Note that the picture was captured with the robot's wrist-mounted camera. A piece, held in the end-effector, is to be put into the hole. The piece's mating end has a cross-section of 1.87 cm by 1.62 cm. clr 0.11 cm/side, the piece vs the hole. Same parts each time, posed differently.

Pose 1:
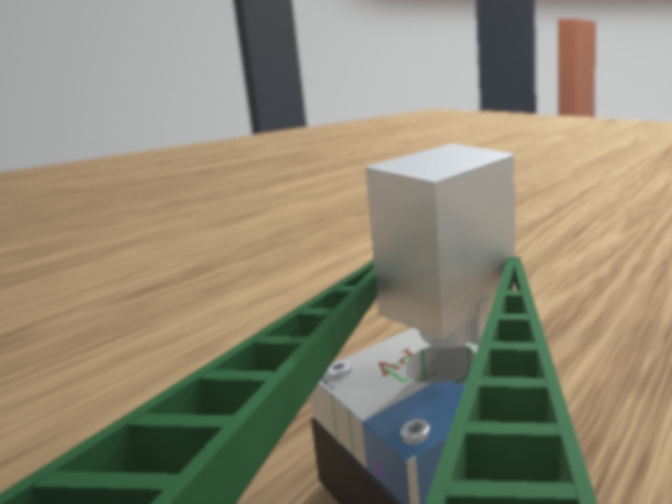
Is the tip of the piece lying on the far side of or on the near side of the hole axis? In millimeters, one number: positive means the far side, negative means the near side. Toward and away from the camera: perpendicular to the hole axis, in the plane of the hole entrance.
-2.2

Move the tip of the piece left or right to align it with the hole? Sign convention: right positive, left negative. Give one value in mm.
-3.1

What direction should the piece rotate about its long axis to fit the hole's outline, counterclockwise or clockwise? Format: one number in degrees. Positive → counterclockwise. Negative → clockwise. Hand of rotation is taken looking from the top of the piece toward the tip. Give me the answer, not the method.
-12.0

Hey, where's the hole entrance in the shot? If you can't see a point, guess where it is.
(441, 361)

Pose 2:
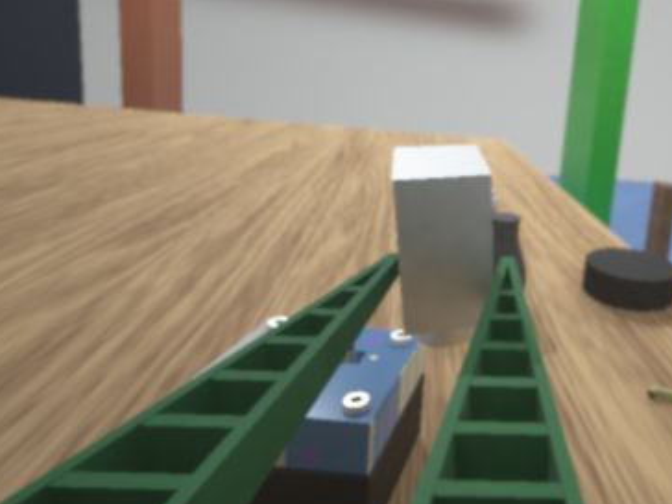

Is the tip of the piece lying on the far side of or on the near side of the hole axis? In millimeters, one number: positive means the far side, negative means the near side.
-11.4

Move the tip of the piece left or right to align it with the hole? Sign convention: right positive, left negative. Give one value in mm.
-31.3

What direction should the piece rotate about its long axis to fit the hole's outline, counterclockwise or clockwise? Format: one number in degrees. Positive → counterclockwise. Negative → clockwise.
-17.9

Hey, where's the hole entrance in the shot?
(317, 353)

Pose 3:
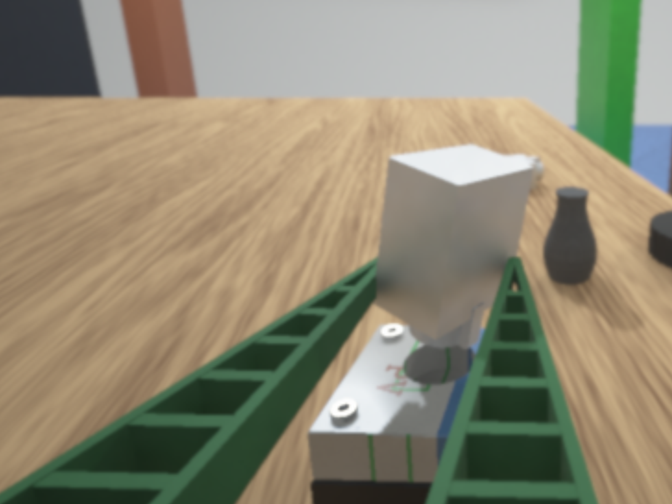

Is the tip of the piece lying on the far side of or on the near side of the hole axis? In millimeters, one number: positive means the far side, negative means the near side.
2.0

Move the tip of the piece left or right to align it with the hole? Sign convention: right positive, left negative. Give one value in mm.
-0.5

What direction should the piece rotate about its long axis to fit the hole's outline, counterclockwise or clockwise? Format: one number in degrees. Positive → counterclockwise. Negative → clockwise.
28.4

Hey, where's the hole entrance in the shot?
(440, 361)

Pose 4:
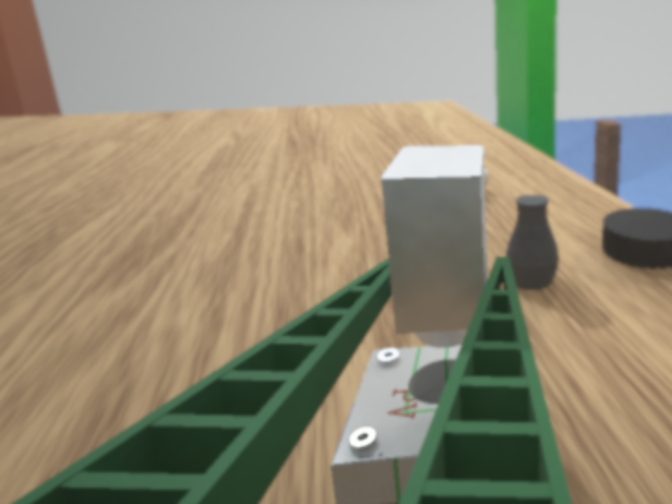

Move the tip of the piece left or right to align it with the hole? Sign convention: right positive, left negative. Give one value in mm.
-1.8

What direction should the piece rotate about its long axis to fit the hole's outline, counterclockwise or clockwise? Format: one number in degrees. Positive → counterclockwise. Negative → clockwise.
0.3

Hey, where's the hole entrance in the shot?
(444, 380)

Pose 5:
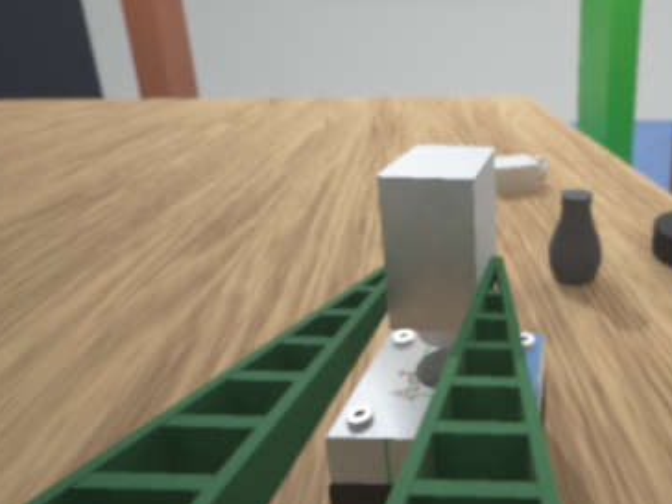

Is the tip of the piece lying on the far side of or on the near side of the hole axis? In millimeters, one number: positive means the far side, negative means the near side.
0.0

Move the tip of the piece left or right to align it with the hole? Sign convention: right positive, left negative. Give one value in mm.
0.0

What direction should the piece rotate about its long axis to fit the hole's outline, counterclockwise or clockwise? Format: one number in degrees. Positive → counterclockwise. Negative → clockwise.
0.0

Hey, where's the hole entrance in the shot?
(451, 366)

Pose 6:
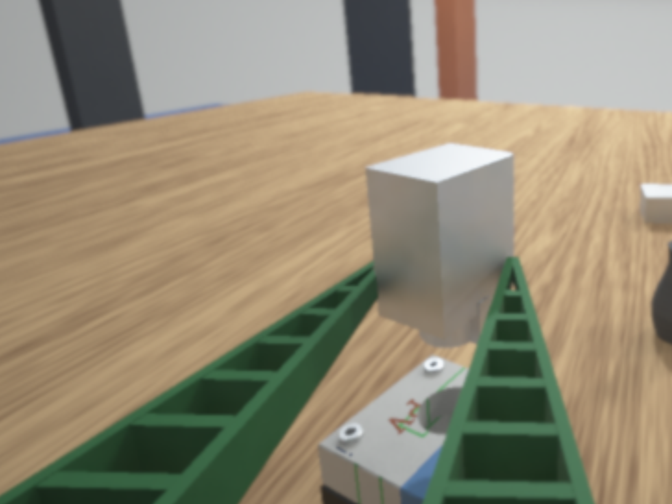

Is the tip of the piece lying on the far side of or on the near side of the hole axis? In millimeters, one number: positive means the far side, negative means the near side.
-0.7

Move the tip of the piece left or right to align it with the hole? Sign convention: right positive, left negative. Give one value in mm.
-0.7

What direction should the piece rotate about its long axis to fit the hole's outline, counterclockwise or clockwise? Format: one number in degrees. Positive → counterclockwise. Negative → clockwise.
0.0

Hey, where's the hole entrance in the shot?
(452, 409)

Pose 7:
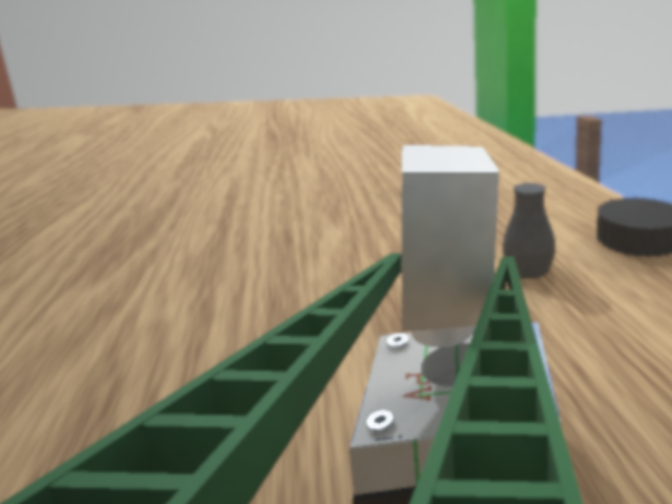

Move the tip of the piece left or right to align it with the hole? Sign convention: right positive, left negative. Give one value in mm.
3.1

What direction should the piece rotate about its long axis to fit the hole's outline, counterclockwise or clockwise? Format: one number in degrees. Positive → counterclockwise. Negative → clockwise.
-6.0

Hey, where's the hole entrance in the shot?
(456, 363)

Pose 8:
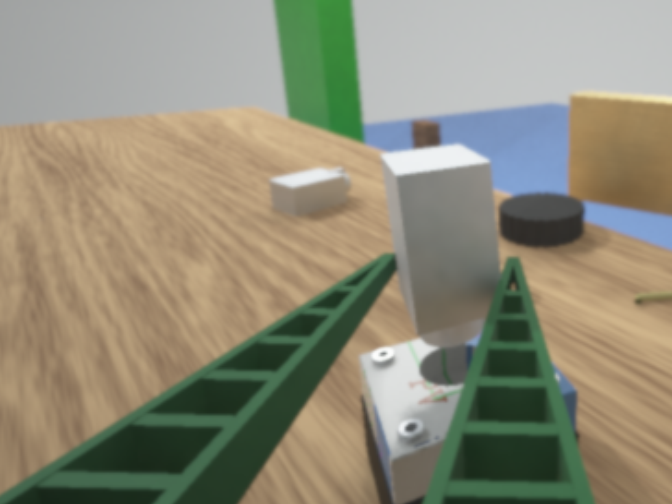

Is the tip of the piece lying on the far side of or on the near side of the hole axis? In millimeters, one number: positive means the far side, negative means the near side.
-3.0

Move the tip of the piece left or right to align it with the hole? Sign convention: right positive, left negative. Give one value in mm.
0.2

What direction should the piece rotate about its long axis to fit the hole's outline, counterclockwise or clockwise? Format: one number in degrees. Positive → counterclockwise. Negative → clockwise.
4.0

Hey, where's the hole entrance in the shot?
(454, 363)
